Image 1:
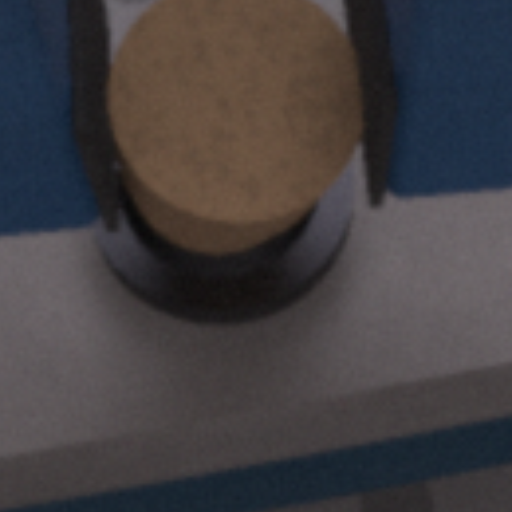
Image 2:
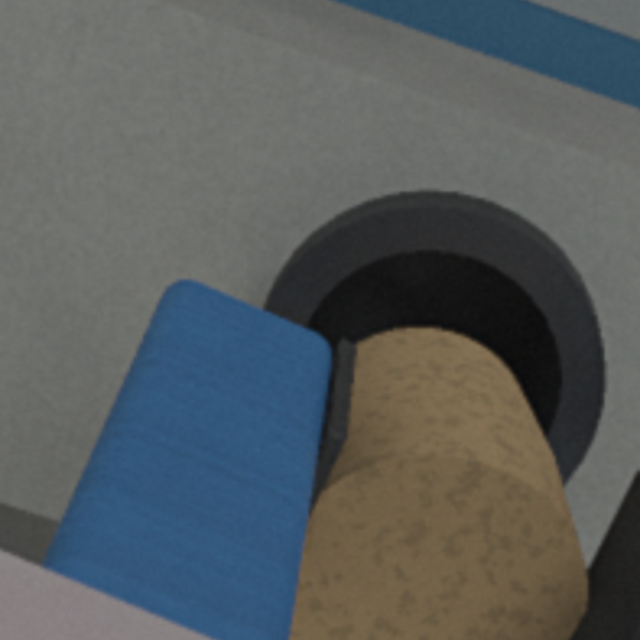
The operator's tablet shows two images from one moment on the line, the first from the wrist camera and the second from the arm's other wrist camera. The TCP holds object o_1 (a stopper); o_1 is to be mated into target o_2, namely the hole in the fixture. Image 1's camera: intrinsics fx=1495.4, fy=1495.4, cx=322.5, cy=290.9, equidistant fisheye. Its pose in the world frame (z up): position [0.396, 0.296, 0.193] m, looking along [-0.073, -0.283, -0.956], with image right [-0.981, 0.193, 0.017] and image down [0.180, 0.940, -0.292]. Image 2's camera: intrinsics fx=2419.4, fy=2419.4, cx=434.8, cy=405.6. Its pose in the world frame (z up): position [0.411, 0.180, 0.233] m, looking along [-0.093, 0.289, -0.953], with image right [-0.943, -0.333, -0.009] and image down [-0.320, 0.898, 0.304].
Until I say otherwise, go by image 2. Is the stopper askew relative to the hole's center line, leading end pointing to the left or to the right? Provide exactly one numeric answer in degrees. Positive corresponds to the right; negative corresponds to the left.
-3
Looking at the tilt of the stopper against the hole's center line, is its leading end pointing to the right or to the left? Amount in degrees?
3 deg left
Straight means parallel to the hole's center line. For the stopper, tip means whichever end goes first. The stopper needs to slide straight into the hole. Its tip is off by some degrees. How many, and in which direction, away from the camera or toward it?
10 degrees, toward the camera.
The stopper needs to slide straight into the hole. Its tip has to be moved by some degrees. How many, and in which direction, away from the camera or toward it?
10 degrees, away from the camera.
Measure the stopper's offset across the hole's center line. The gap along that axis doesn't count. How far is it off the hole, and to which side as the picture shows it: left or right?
0.8 mm to the left
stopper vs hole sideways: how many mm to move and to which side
0.8 mm, right
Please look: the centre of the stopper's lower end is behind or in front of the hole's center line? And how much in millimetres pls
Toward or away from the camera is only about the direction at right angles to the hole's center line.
1.7 mm behind
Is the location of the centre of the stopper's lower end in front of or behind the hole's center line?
behind
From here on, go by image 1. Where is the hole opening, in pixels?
(218, 180)
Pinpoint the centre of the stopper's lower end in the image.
(215, 169)
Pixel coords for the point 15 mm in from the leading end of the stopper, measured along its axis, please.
(227, 128)
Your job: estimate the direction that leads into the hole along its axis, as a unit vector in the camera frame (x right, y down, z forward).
[-0.02, 0.29, 0.96]
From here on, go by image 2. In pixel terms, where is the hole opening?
(428, 379)
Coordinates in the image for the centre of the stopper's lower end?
(416, 428)
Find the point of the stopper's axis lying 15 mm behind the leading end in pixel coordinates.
(423, 522)
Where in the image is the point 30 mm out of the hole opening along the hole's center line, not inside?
(423, 502)
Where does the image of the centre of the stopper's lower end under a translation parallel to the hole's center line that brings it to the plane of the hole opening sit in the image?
(417, 398)
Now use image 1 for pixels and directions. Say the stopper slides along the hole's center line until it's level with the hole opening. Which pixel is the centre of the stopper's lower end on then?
(219, 196)
